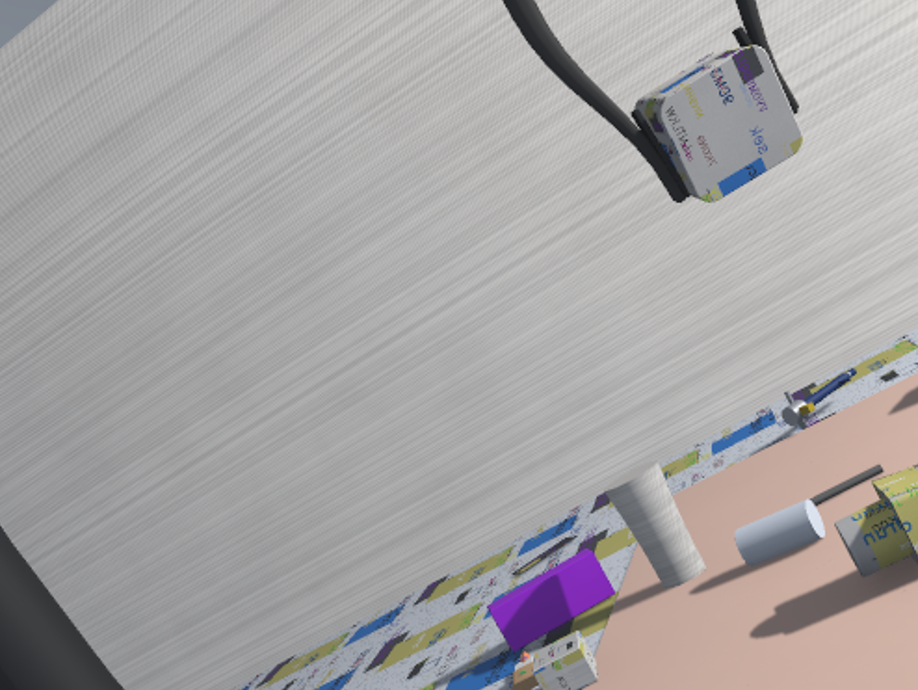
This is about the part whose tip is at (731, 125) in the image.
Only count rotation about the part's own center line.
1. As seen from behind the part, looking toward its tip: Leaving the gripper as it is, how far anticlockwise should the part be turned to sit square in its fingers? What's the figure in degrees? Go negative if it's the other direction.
-6
